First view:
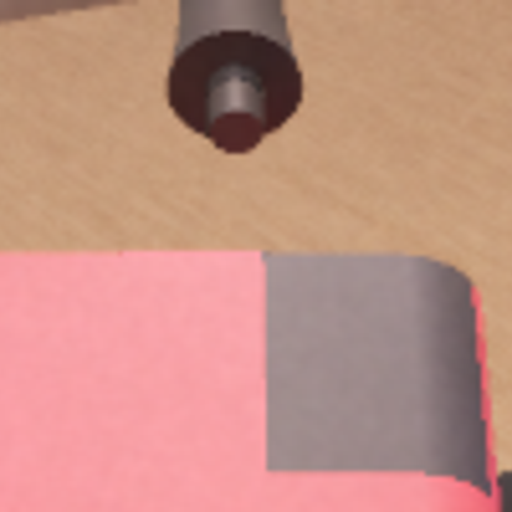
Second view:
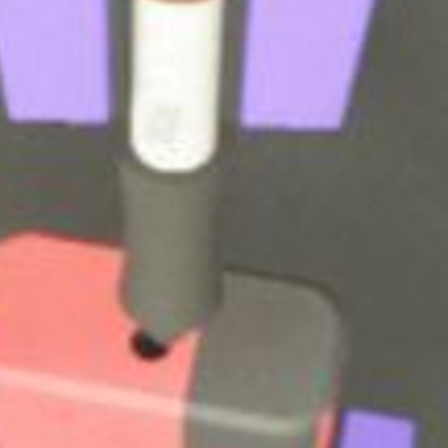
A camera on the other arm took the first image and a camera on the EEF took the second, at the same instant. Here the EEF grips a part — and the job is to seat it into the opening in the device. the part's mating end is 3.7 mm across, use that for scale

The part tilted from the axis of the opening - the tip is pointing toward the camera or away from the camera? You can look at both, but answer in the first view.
Toward
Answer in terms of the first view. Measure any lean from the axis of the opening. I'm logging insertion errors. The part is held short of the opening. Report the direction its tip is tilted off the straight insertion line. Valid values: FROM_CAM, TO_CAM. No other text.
TO_CAM
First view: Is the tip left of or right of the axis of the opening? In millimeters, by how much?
Right, 2.7 mm
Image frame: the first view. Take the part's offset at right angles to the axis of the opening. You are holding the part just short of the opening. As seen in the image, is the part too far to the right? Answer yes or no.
Yes
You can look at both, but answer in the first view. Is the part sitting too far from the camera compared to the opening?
No
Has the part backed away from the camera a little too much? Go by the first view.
No
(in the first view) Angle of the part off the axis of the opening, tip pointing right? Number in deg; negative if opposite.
1
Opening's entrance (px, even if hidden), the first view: (195, 308)
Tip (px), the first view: (236, 132)
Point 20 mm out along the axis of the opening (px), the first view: (195, 99)
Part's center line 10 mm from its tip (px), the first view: (233, 55)
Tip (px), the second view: (169, 328)
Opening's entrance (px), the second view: (151, 342)
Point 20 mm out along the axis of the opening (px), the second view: (146, 250)
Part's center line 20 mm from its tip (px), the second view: (173, 189)
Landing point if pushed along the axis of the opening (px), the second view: (171, 382)
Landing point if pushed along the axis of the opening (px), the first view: (238, 269)
